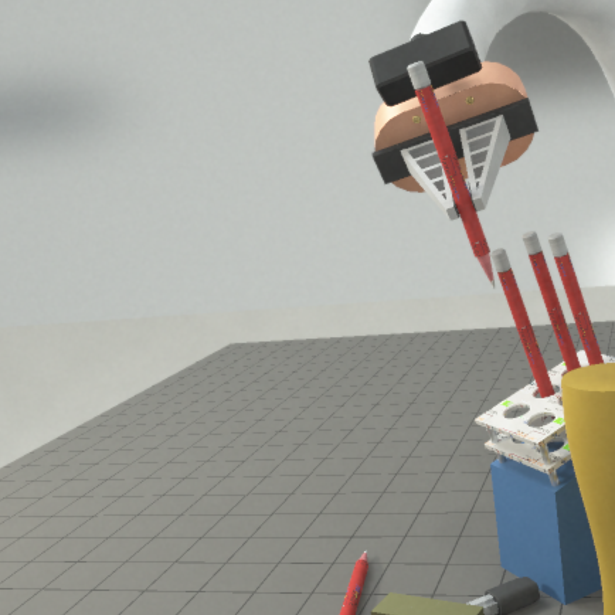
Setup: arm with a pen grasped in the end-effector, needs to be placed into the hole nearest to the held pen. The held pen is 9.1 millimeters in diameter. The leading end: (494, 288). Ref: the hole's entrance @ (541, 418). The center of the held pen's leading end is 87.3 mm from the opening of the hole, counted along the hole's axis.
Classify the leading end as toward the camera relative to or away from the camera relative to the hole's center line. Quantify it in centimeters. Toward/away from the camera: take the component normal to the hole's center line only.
0.12 cm toward
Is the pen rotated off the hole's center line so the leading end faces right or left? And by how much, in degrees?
0°
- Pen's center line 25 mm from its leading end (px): (480, 248)
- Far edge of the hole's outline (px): (539, 412)
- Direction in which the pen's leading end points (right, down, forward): [0.34, 0.89, 0.31]
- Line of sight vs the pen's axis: 72°
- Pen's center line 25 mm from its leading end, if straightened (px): (480, 248)
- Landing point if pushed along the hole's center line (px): (541, 419)
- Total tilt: 0°
